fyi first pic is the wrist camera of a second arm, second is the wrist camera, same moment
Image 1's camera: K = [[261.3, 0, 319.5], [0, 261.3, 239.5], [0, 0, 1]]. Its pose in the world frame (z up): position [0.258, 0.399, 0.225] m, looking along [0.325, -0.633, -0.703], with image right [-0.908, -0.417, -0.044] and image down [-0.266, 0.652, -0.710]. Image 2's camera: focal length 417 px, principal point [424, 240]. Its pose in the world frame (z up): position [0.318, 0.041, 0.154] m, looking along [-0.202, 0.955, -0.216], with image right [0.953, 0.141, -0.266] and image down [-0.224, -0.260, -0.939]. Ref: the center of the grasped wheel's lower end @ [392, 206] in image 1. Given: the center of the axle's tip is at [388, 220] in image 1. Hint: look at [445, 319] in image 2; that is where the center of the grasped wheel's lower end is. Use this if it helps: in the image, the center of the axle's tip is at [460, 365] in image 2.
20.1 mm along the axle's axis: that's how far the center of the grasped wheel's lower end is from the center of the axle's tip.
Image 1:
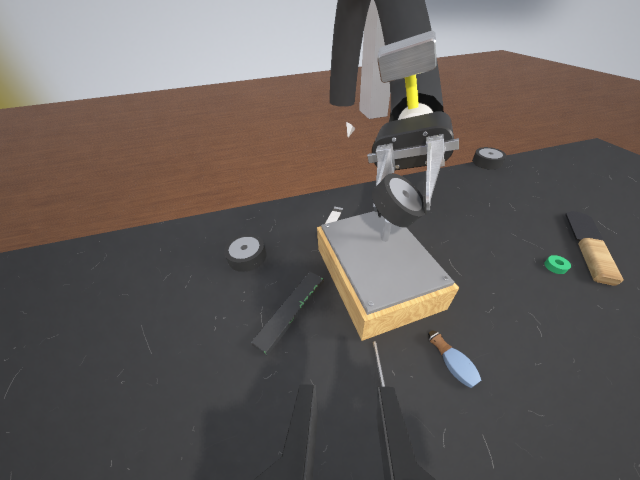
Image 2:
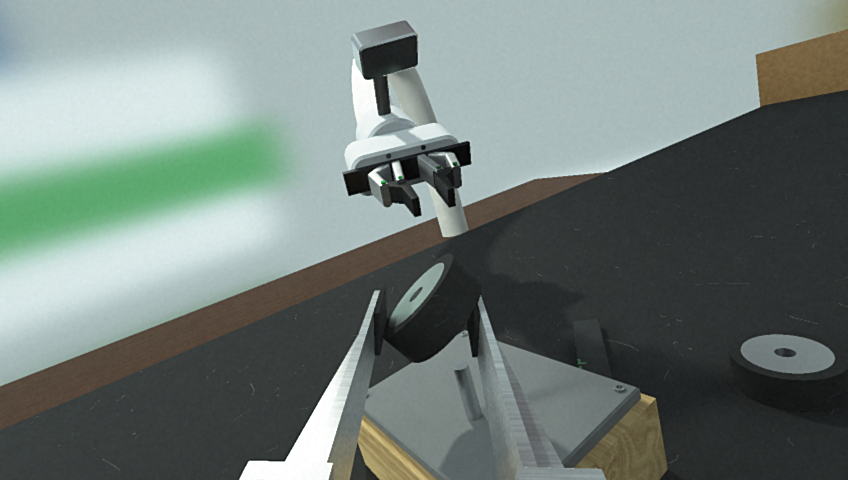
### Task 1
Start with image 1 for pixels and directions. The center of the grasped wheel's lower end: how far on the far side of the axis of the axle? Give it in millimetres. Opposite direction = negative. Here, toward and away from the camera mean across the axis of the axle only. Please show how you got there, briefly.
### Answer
Image 1: lower end at [392, 206], axle at [388, 220]
Image 2: lower end at [445, 319], axle at [460, 365]
Let g be the gap along the axis, d the offset away from image 1's camera, and s the offset to the right in image 1
s ≈ 1.0 mm
In image 1 it looks 12.5 mm out along the axis: 0.77 g + 0.64 d = 12.5
In image 2 it looks 19.7 mm out along the axis: 0.87 g - 0.5 d + 0.04 s = 19.7
Solving: g = 20.0 mm, d = -4.5 mm
Answer: -4.5

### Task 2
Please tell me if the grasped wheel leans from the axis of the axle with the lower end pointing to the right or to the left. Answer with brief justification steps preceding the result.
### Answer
Lower end at [392, 206]
10 mm back along its center line: [400, 199]
If it were straight, that would be at [393, 197]
The difference has a component of 6.4 px to the right
At about 1.2 px/mm, that's 6.4 / 1.2 = 5.3 mm
Its rear end leans asin(5.3 / 10) = 32° that way, so its lower end points to the left
Answer: left

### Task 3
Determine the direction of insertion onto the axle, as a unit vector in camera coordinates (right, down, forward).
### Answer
[0.04, 0.71, 0.70]

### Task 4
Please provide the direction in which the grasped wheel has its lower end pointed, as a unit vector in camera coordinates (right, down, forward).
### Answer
[-0.48, 0.51, 0.72]

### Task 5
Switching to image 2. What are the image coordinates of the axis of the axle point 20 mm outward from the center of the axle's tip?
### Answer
[448, 323]

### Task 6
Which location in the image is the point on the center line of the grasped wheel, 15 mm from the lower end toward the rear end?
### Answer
[420, 297]

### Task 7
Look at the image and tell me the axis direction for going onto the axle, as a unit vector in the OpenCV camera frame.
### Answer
[0.27, 0.94, 0.22]

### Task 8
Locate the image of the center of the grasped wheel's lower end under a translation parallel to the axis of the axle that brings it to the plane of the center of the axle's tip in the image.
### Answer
[457, 360]

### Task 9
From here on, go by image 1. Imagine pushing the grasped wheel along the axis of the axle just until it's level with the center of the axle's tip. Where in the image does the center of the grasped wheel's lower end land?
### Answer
[389, 223]
